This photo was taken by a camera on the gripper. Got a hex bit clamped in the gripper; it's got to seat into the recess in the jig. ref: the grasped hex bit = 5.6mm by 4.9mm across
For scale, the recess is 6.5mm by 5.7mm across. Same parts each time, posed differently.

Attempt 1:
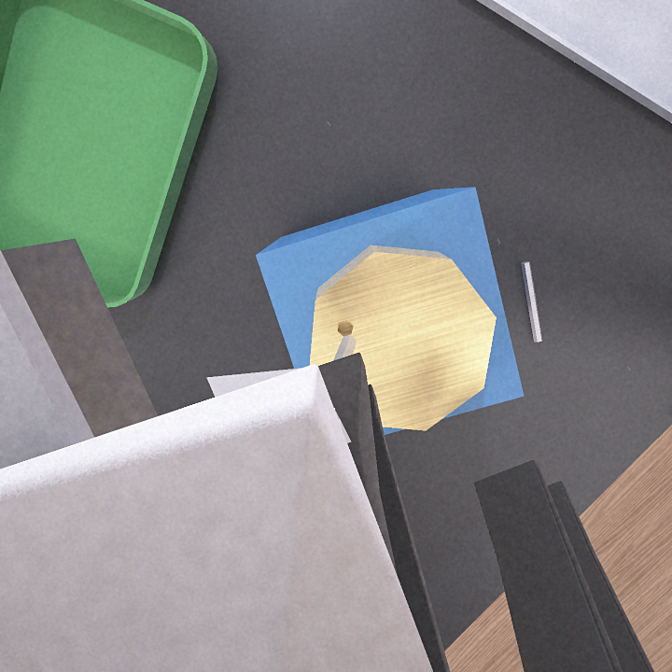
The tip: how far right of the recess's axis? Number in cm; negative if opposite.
+0.11

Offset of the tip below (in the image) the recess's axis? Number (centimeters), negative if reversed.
-0.06
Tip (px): [349, 341]
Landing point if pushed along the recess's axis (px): [348, 327]
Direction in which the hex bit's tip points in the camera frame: [0.14, -0.32, 0.94]

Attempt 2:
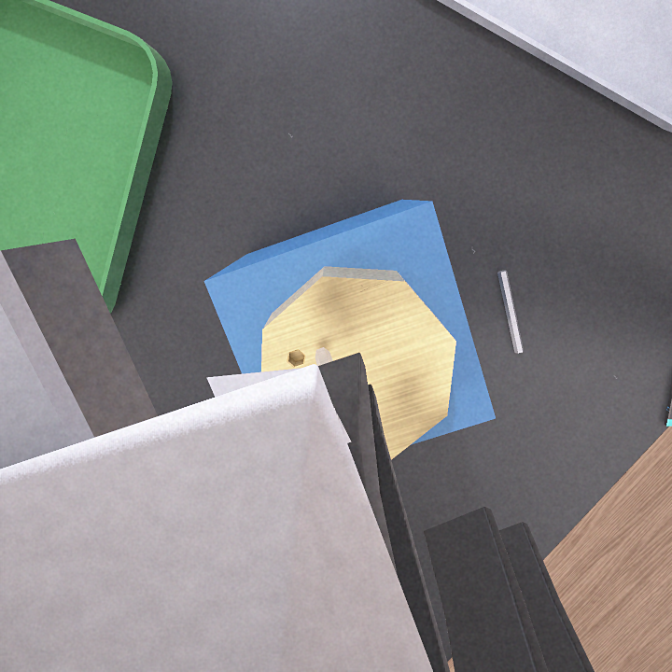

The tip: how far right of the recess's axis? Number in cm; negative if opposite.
+0.90

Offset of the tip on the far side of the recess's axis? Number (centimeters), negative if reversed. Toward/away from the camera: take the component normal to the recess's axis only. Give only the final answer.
-0.52
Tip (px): [322, 354]
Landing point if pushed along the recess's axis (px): [322, 349]
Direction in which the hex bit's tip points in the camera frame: [-0.10, -0.21, 0.97]

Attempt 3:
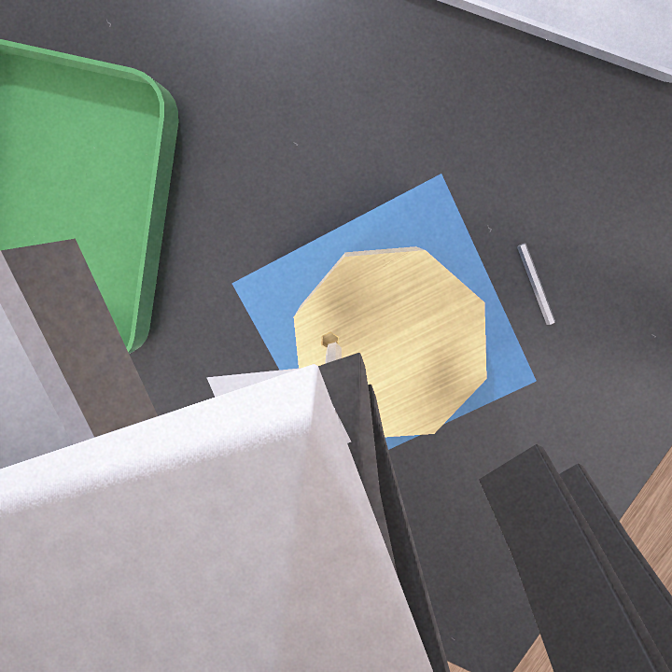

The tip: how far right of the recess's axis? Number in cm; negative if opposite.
+0.17

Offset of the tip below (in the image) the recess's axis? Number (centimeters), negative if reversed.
+0.04
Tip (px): [333, 349]
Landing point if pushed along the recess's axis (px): [334, 342]
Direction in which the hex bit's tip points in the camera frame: [0.01, -0.25, 0.97]
